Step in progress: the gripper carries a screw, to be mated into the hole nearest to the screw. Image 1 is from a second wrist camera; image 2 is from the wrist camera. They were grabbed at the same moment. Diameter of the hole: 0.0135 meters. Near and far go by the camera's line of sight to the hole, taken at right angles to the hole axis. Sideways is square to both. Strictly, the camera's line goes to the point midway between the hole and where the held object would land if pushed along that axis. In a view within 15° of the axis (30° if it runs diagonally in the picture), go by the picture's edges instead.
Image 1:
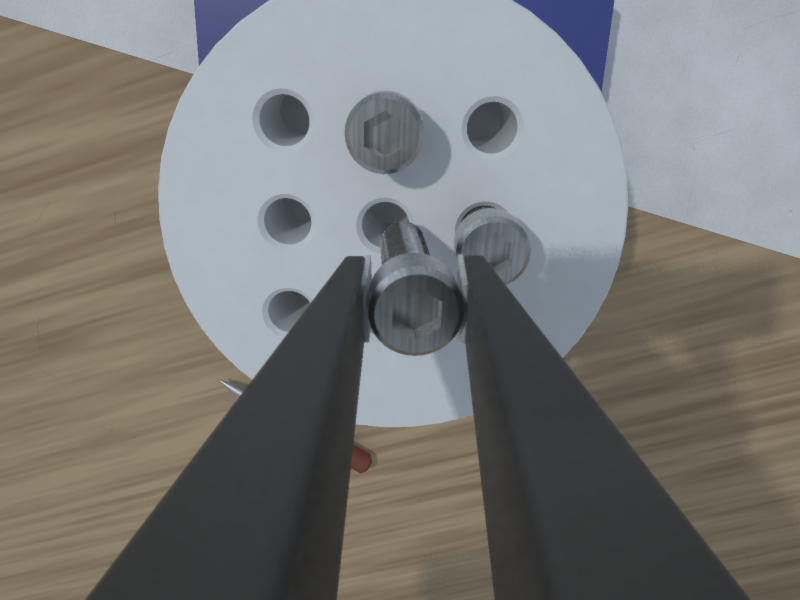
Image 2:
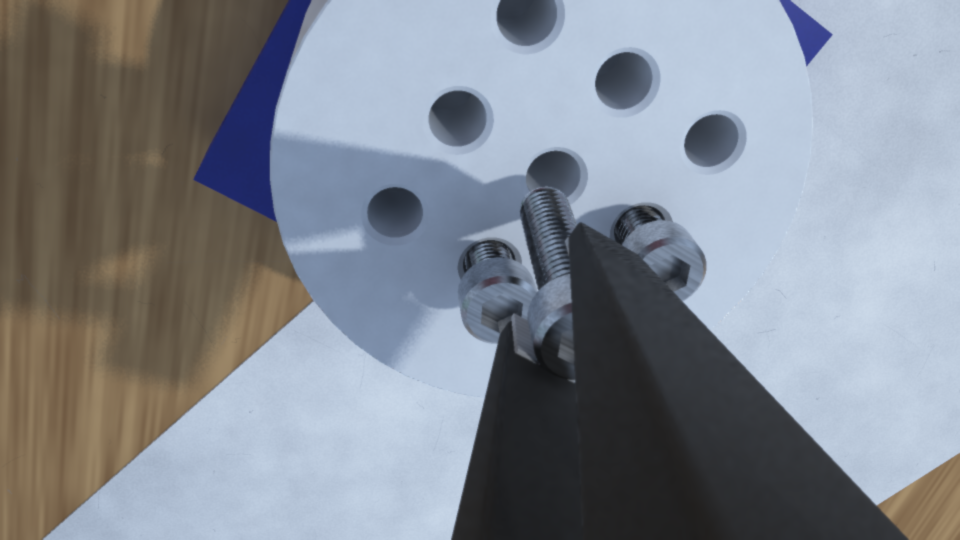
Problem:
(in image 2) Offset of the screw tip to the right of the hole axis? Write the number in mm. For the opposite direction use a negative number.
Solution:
-5

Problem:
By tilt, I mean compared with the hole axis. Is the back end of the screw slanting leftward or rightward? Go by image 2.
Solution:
It slants leftward.

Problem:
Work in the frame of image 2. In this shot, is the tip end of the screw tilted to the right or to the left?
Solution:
It's tilted to the right.

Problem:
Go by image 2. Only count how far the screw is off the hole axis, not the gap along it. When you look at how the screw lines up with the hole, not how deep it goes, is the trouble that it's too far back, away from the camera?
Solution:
Yes

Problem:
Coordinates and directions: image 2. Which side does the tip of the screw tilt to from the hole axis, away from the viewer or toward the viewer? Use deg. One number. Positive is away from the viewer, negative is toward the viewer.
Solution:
-3
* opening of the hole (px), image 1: [385, 226]
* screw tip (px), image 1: [402, 241]
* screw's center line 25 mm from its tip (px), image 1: [408, 270]
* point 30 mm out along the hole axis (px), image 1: [379, 259]
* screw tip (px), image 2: [544, 208]
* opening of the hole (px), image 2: [554, 179]
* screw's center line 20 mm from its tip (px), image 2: [557, 253]
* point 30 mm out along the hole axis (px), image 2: [581, 235]
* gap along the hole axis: 9 mm
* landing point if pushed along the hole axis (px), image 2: [537, 192]
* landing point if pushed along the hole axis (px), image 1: [402, 232]

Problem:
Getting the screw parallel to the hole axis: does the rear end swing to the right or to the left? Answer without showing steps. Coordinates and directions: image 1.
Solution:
left

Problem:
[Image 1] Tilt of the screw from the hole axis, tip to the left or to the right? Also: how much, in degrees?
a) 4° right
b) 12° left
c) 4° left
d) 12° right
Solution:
c
